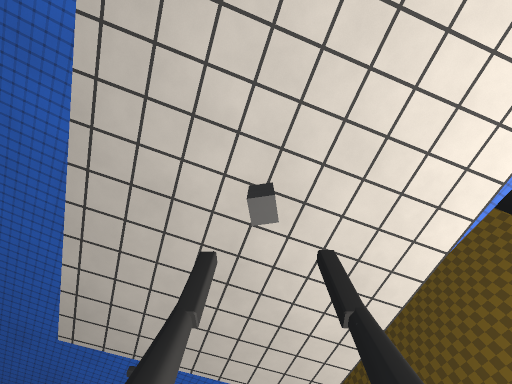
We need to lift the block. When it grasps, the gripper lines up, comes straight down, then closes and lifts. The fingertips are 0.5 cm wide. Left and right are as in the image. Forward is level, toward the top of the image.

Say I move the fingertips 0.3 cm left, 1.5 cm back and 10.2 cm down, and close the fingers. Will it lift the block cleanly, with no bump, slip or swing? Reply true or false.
true
